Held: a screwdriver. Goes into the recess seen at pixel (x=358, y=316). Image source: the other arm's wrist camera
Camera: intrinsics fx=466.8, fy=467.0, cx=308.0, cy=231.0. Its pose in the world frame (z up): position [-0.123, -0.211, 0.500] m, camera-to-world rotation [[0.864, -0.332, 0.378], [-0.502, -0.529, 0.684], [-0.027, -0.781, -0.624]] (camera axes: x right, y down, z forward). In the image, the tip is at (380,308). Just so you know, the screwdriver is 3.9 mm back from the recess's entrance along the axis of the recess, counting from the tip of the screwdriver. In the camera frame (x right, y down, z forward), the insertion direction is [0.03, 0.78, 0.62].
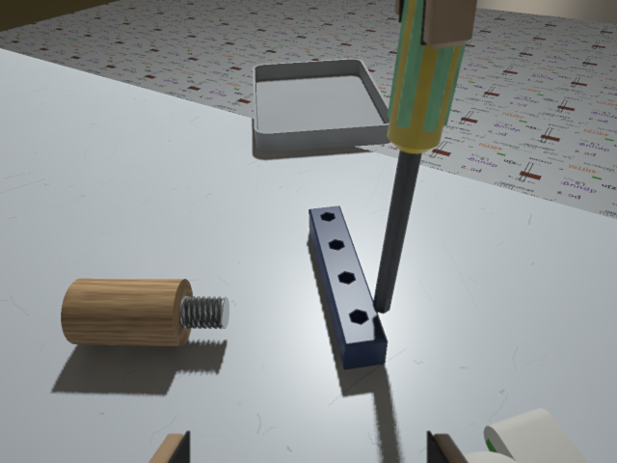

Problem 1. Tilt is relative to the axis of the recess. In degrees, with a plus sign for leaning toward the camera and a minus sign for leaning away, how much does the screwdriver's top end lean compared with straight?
-4°

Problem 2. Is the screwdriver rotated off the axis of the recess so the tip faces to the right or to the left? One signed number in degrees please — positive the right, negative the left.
-4

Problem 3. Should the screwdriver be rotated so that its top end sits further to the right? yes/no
no

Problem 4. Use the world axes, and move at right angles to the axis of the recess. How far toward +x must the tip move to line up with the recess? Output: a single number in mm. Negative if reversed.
-9.5

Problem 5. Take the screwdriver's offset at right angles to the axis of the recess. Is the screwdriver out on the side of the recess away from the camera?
Yes

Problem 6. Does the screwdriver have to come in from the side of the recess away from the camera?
Yes

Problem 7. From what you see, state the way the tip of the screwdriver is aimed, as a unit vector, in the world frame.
[-0.09, -0.01, -1.00]

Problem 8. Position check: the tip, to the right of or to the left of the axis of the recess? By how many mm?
Right, 9.9 mm

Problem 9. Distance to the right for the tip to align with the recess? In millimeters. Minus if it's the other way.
-9.9

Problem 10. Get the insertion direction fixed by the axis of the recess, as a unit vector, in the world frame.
[0.00, 0.00, -1.00]

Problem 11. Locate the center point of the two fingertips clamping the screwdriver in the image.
(429,30)

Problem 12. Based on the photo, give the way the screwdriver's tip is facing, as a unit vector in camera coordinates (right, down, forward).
[-0.05, 0.82, 0.58]

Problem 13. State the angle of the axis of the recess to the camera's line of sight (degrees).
41°

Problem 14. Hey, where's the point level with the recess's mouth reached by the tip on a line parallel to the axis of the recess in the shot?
(380,314)
